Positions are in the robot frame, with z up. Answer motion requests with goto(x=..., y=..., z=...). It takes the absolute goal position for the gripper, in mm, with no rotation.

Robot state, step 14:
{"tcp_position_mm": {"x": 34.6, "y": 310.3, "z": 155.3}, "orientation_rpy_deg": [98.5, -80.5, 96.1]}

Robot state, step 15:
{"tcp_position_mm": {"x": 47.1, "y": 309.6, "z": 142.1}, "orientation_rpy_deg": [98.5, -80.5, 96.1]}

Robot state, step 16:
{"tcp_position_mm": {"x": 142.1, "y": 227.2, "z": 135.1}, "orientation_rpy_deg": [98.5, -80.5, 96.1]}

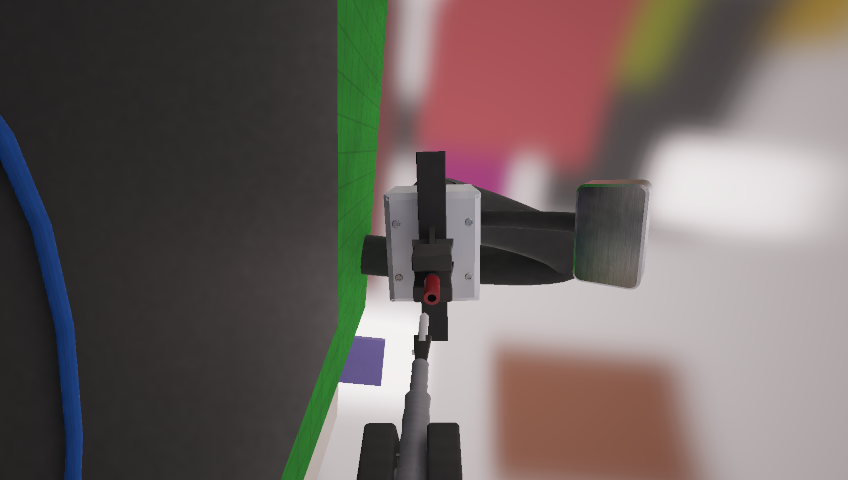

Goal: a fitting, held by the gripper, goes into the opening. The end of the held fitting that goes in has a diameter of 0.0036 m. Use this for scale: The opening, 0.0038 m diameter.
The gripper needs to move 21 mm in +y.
goto(x=142.1, y=248.2, z=135.1)
